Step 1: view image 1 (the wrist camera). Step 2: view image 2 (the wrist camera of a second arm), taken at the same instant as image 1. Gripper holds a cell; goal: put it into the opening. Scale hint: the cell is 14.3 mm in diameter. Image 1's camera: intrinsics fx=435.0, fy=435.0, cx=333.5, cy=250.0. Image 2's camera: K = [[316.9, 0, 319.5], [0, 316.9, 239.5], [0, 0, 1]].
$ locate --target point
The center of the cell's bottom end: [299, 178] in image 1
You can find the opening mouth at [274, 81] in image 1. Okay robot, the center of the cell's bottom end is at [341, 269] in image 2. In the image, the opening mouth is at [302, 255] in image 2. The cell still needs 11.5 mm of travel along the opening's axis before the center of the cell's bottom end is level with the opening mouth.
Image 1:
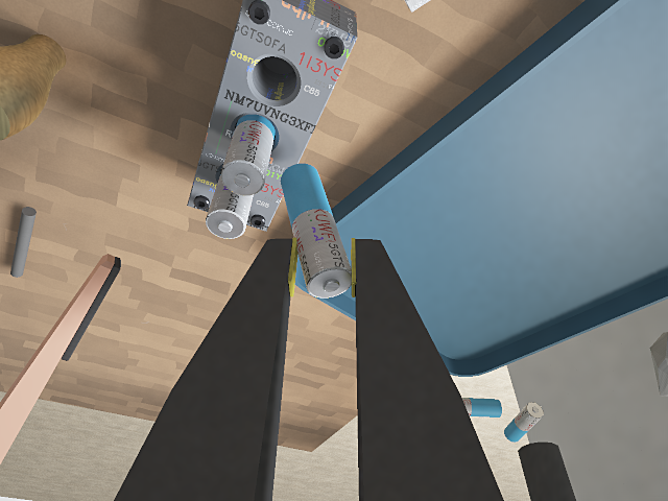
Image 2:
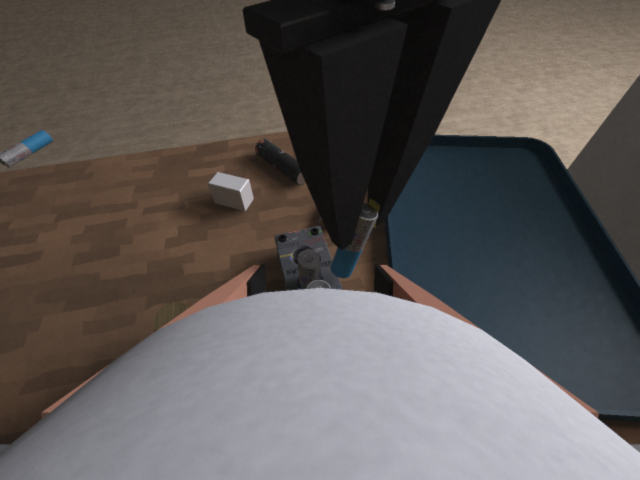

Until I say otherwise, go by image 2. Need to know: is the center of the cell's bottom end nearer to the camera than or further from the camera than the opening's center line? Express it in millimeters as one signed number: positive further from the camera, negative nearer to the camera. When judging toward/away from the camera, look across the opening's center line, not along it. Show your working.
Image 2: tip at [341, 269], opening at [302, 255]
Image 1: tip at [299, 178], opening at [274, 81]
Let g be the gap along the axis, d the offset away from image 2's camera, and s the offset to the right in image 2
s ≈ 25.7 mm
In image 2 it looks -11.3 mm out along the axis: 0.58 g + 0.81 d - 0.08 s = -11.3
In image 1 it looks 29.5 mm out along the axis: 0.43 g - 0.85 d + 0.31 s = 29.5
Solving: g = 11.4 mm, d = -19.6 mm
Final answer: -19.6
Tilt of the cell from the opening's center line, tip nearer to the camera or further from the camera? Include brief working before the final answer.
Tip at [341, 269]
50 mm back along its center line: [365, 210]
If it were straight, that would be at [345, 217]
The difference has a component of 8.6 px further from the camera
At about 1.41 px/mm, that's 8.6 / 1.41 = 6.1 mm
Its tail end leans asin(6.1 / 50) = 7° that way, so its tip points nearer to the camera
Final answer: nearer
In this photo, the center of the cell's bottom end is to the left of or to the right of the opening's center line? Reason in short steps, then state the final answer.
Tip at [341, 269], opening at [302, 255]
Gap along the axis ≈ 11.5 mm
Pushed straight in, it lands at [340, 279]
Its miss has a component of 37.4 px to the right
Scale that way ≈ 1.45 px/mm
Offset = 37.4 / 1.45 = 25.8 mm
Final answer: right
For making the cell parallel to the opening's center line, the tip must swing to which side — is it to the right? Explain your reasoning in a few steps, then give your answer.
Tip at [341, 269]
50 mm back along its center line: [365, 210]
If it were straight, that would be at [345, 217]
The difference has a component of 21.2 px to the right
At about 1.91 px/mm, that's 21.2 / 1.91 = 11.1 mm
Its tail end leans asin(11.1 / 50) = 13° that way, so its tip points to the left
Final answer: yes
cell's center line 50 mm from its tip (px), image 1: [330, 283]
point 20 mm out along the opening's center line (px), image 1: [266, 110]
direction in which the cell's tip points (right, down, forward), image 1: [-0.23, -0.72, 0.65]
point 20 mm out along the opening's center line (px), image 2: [301, 238]
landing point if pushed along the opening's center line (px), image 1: [301, 160]
